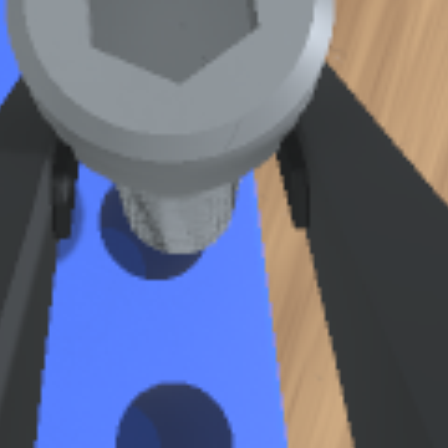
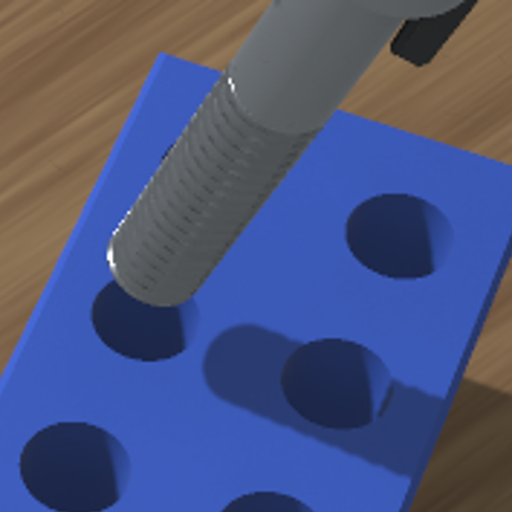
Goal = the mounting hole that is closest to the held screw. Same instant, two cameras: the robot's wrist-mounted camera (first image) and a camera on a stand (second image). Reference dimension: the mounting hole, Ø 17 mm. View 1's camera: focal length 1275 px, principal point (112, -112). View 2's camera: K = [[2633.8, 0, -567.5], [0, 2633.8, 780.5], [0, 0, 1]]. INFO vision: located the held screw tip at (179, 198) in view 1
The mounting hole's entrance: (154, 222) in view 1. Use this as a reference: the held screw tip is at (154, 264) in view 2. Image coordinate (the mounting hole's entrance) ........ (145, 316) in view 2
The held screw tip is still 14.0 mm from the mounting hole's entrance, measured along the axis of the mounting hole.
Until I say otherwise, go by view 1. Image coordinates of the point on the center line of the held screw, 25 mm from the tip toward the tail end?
(177, 164)

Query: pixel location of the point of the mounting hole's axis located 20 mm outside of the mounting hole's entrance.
(182, 196)

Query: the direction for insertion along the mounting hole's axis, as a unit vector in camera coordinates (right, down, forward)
[-0.16, 0.41, 0.90]

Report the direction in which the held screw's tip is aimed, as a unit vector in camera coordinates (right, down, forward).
[0.06, 0.39, 0.92]

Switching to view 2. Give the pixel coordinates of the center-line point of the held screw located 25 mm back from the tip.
(221, 171)

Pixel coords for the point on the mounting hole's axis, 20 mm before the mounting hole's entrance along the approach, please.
(169, 238)

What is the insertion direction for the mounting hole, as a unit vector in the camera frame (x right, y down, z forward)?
[0.07, 0.44, 0.90]

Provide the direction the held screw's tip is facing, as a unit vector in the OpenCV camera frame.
[-0.13, 0.35, 0.93]

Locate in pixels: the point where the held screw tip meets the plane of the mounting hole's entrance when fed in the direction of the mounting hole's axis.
(138, 318)

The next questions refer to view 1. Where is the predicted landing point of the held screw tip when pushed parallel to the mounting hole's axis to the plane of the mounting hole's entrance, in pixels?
(160, 216)

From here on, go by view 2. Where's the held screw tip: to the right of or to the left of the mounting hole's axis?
left

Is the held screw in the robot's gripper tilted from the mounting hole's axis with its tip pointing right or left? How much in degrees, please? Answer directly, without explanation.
left, 12 deg

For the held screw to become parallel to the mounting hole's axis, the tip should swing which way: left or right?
right

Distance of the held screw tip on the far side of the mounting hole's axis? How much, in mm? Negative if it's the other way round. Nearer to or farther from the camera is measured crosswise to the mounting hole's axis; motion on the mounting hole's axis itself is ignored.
-0.7

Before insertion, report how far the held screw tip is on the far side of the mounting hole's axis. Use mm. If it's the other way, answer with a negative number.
-0.7
